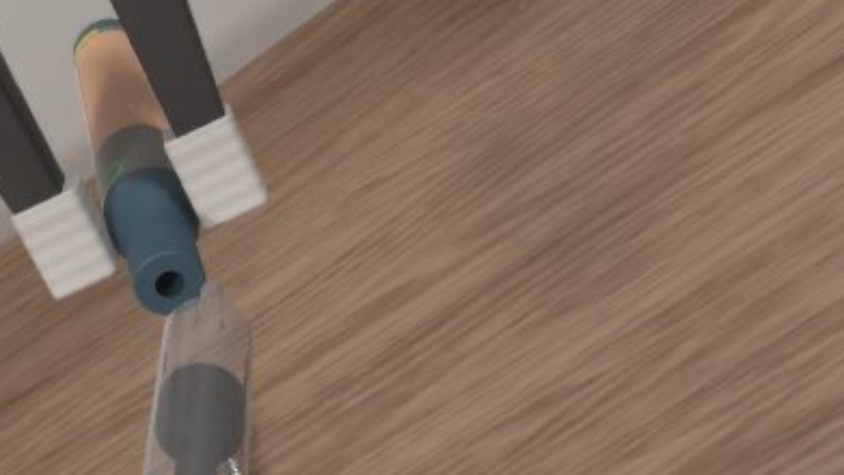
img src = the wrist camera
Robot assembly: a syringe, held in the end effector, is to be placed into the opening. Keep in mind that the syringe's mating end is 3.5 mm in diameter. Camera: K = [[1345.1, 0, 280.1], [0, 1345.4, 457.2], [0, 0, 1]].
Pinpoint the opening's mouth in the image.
[170, 284]
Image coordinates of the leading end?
[212, 291]
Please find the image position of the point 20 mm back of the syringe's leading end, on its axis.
[205, 370]
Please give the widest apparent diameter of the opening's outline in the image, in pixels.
31
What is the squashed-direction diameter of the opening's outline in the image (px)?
26
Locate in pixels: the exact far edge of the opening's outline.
[173, 297]
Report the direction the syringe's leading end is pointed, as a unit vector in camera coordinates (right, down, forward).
[0.00, -0.56, 0.83]
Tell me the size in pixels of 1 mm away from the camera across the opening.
5.9
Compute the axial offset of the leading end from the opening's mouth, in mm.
22.8
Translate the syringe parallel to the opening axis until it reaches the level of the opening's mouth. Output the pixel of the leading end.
[187, 209]
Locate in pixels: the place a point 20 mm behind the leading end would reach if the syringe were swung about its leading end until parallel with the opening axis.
[238, 378]
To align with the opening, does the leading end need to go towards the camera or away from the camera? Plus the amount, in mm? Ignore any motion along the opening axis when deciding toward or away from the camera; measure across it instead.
11.1 mm away
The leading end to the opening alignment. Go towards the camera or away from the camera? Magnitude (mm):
11.1 mm away
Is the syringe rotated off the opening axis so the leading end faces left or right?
Right
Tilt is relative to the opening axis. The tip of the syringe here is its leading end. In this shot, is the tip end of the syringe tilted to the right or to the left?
It's tilted to the right.
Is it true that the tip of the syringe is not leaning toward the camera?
Yes
